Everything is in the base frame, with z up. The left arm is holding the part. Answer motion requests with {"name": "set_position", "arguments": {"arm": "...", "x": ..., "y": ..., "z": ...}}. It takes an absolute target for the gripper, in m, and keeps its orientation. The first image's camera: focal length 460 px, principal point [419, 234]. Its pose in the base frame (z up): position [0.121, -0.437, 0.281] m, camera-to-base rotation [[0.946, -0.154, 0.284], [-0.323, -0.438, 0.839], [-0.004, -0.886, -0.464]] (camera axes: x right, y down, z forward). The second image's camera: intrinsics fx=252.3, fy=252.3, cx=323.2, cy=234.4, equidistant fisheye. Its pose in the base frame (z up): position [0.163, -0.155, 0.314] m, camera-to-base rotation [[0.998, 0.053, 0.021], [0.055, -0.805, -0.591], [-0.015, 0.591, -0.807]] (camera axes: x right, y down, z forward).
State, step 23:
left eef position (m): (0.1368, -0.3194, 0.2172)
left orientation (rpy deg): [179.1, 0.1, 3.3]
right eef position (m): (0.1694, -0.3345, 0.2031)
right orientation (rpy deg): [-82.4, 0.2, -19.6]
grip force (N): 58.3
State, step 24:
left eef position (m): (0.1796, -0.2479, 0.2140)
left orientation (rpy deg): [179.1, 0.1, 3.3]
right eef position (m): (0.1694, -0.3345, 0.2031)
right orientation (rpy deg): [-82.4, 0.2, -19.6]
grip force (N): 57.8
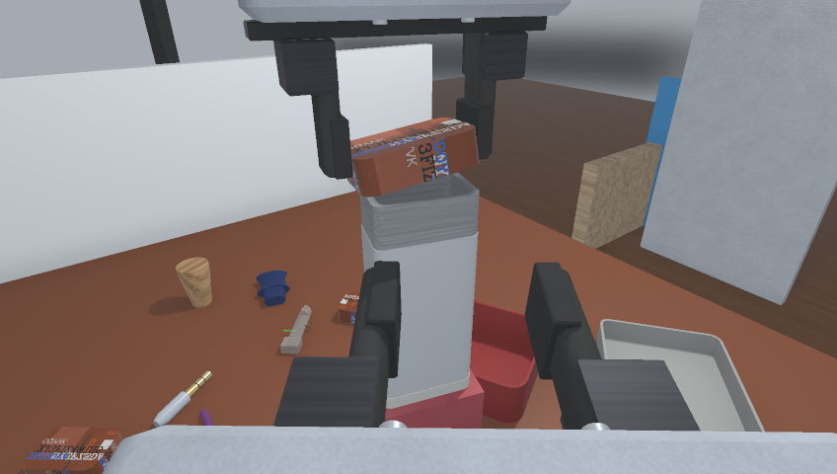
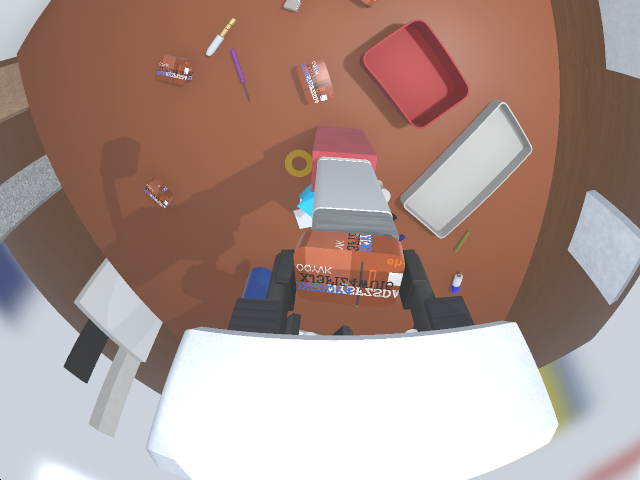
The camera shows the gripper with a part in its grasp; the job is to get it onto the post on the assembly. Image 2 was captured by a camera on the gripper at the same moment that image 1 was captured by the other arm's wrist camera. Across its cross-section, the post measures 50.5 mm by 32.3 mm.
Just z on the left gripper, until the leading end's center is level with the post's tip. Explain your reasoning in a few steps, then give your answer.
Now at (0.1796, -0.2479, 0.2140)
Move by (0.0000, 0.0000, -0.0083)
x: 0.1796 + 0.0000 = 0.1796
y: -0.2479 + 0.0000 = -0.2479
z: 0.2140 - 0.0083 = 0.2057
Final answer: {"name": "set_position", "arguments": {"arm": "left", "x": 0.1796, "y": -0.2479, "z": 0.2057}}
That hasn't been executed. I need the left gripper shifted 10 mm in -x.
{"name": "set_position", "arguments": {"arm": "left", "x": 0.1696, "y": -0.2479, "z": 0.2140}}
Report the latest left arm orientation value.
[179.1, 0.1, 3.3]
